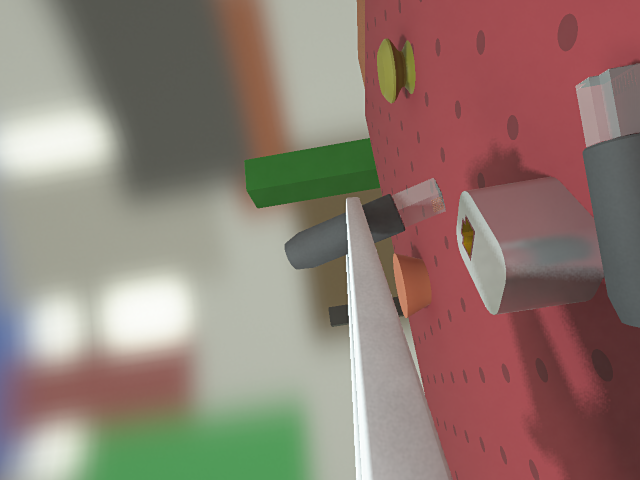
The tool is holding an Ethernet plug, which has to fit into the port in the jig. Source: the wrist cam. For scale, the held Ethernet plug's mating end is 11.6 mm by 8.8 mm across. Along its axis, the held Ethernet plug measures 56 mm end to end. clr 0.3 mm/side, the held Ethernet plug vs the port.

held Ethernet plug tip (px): x=440, y=194
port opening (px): x=468, y=238
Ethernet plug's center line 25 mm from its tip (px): x=371, y=223
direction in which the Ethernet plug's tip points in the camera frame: [0.90, -0.38, -0.21]
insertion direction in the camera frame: [0.99, -0.16, -0.05]
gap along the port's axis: 8 mm
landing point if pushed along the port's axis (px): x=465, y=190
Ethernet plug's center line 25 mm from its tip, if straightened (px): x=366, y=206
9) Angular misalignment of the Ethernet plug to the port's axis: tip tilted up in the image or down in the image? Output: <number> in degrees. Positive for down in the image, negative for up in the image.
-13.2
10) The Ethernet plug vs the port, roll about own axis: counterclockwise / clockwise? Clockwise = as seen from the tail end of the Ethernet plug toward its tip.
clockwise
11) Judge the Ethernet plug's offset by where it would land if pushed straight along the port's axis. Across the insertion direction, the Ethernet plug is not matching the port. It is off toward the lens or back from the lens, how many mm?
Toward the lens, 5 mm.
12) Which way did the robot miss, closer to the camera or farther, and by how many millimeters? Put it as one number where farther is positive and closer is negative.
-5 mm
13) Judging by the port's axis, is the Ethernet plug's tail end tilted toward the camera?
no
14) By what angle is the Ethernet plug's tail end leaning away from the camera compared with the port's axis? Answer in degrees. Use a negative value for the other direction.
9.4
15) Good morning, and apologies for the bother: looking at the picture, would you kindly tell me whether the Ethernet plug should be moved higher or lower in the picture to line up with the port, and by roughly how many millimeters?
Lower, by 16 mm
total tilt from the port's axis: 16.1 deg
